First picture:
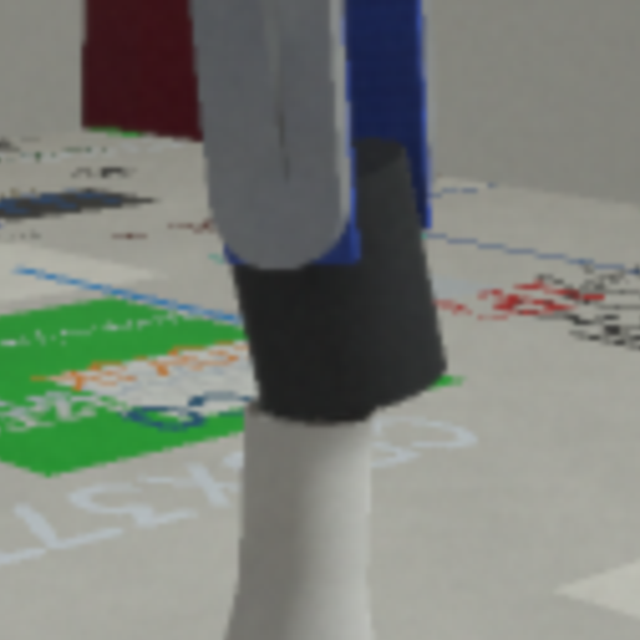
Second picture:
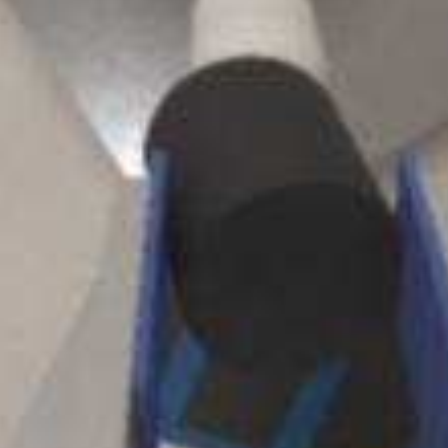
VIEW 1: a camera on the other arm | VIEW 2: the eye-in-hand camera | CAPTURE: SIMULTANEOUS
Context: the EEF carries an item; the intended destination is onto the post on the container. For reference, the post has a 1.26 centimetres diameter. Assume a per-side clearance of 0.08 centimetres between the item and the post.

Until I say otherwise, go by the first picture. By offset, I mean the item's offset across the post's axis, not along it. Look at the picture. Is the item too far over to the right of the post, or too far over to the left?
right
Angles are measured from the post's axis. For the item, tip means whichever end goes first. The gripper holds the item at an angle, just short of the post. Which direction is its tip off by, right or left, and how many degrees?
Right, 13 degrees
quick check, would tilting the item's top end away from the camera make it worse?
no
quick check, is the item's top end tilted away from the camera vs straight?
no
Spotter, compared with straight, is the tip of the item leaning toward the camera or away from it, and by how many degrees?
Away from the camera, 6°
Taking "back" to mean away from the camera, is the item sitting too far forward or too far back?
too far back
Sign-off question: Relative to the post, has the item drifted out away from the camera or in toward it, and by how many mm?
Out away from the camera, 1 mm
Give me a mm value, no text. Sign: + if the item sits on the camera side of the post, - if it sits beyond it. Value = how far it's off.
-1
